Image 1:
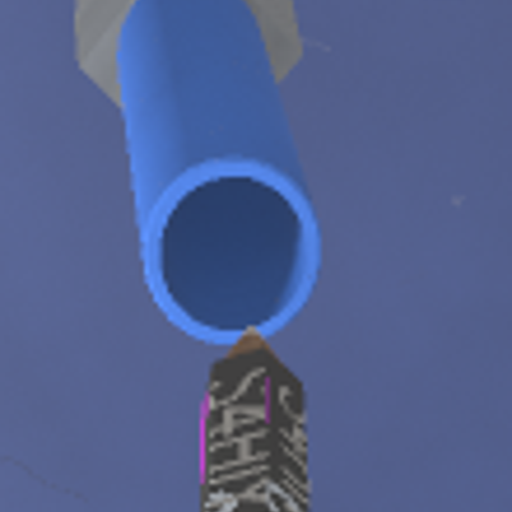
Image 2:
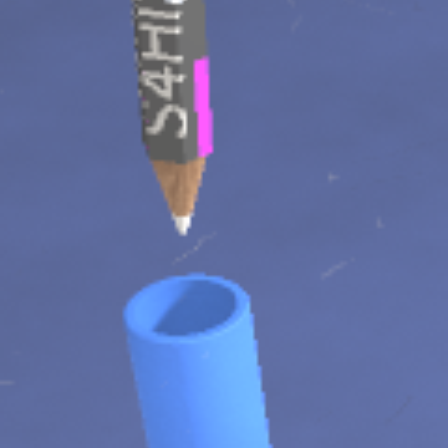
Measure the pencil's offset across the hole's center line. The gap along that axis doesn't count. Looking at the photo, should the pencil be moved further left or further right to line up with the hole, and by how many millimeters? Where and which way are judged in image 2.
Further left, 1.5 mm
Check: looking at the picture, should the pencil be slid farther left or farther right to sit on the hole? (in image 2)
Farther left
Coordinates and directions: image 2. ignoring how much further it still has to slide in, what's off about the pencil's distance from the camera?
it's too far
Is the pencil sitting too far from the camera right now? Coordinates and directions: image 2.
Yes
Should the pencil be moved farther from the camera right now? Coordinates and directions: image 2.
No
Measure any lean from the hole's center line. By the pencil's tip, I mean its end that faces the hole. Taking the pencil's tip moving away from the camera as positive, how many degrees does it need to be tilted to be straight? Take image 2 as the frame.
-2°
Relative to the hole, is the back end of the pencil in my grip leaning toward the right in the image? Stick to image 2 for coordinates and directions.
Yes
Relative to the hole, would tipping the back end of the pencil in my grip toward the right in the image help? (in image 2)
No
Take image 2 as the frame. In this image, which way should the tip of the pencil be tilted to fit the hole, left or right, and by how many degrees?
Right, 5 degrees
